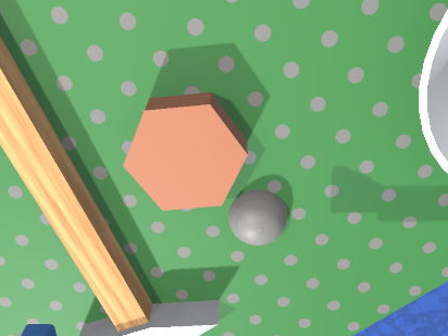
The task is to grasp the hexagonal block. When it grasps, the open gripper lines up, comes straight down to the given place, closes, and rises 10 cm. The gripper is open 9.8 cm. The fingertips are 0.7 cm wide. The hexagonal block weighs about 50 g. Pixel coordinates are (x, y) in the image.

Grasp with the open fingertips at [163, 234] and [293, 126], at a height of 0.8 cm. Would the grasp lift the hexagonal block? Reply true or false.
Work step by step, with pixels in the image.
Way in: clear.
The fingers overlap it by 1.2 cm from their tips.
They only catch its edge, so the first finger pushes it aside.
Answer: false
